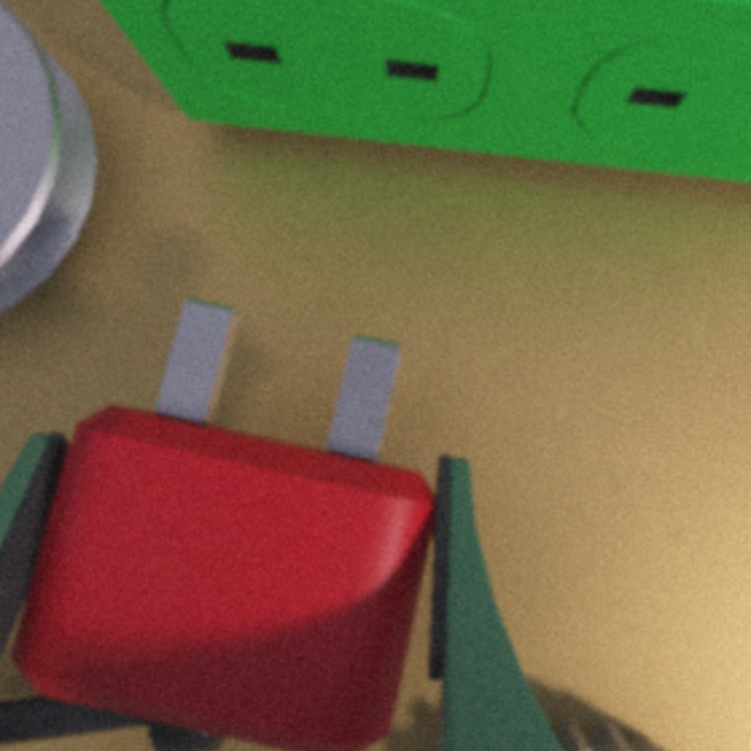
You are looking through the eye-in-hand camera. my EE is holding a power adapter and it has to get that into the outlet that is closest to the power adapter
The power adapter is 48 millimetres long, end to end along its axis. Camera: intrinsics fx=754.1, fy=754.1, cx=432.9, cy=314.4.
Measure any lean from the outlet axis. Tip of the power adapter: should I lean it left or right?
Left.
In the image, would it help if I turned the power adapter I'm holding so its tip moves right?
No
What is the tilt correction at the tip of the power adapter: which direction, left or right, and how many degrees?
Left, 6°
